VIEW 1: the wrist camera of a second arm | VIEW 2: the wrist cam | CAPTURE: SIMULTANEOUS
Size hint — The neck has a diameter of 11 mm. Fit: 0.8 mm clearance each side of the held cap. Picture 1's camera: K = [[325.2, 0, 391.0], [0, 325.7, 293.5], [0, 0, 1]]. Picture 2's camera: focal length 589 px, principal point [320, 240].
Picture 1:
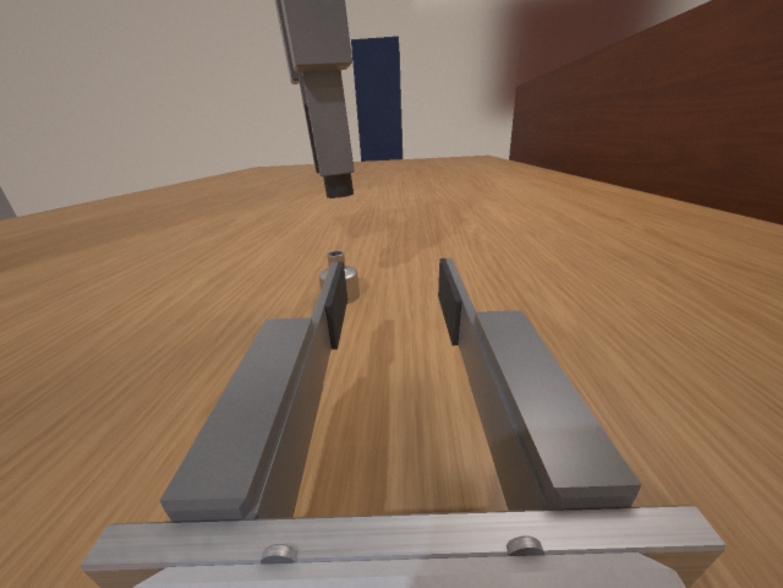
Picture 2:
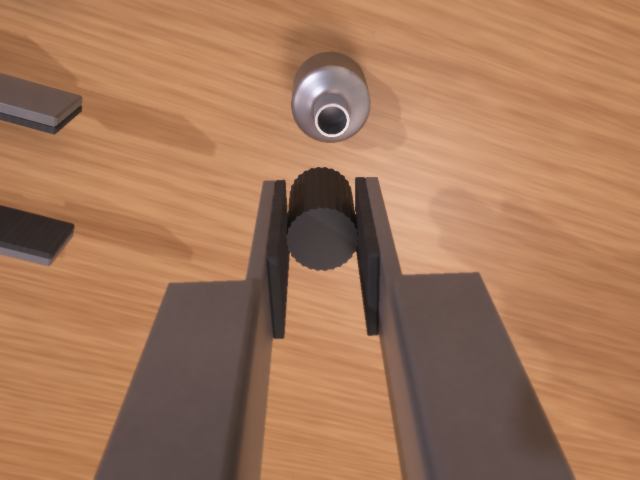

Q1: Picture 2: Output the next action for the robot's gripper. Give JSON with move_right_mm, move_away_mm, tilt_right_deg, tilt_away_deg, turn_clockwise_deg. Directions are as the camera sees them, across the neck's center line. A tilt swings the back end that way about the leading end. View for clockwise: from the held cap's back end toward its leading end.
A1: {"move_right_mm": 4.3, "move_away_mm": -6.7, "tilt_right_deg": 0, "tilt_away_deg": 3, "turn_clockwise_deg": 0}
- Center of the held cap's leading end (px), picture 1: [340, 195]
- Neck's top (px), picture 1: [335, 253]
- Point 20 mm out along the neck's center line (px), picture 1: [331, 222]
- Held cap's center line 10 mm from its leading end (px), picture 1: [337, 177]
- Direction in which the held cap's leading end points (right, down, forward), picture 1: [0.09, 0.89, 0.44]
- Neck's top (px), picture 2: [332, 120]
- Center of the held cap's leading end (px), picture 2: [320, 196]
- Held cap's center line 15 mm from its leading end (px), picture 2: [321, 222]
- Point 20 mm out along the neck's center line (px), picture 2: [334, 146]
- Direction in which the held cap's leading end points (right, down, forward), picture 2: [-0.01, -0.49, 0.87]
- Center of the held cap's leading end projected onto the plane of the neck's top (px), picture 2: [319, 141]
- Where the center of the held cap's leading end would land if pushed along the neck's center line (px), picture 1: [347, 253]

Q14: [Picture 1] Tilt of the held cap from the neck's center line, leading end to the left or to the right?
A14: Right

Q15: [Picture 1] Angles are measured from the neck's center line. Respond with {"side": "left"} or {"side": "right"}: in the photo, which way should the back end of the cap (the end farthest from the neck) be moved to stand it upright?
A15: {"side": "right"}
